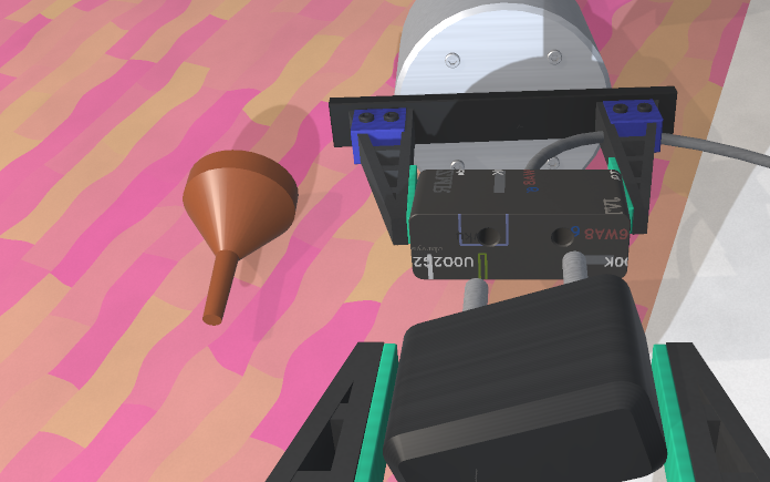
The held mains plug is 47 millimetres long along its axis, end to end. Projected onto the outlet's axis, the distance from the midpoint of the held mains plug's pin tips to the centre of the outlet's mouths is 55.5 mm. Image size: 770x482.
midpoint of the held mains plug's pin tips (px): (524, 272)
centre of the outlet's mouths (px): (525, 237)
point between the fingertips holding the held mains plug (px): (524, 362)
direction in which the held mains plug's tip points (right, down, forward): [0.01, -0.52, 0.85]
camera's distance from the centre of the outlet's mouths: 22.2 cm
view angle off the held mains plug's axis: 35°
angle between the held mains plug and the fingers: 0°
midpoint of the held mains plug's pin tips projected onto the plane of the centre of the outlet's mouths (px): (524, 139)
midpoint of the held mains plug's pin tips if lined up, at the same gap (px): (525, 386)

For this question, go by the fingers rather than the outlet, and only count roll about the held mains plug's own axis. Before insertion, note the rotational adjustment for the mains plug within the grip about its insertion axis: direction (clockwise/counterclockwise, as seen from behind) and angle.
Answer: Clockwise, 18°

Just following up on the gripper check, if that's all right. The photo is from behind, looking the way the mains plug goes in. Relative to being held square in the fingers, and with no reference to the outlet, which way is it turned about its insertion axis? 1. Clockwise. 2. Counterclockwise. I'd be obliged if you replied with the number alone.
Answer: 2

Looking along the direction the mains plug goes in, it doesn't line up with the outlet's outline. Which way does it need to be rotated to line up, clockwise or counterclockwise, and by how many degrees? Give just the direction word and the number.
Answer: clockwise 18

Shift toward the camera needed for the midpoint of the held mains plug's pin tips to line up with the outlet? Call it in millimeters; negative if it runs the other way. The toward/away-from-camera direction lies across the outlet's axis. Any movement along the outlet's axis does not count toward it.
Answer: -27.9

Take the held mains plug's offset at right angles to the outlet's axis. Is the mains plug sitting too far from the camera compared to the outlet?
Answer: No

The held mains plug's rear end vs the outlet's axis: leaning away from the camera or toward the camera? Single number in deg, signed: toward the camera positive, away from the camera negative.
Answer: 0

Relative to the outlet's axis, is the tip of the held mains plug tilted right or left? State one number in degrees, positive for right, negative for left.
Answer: 0

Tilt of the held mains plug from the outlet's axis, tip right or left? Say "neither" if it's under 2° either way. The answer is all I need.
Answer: neither
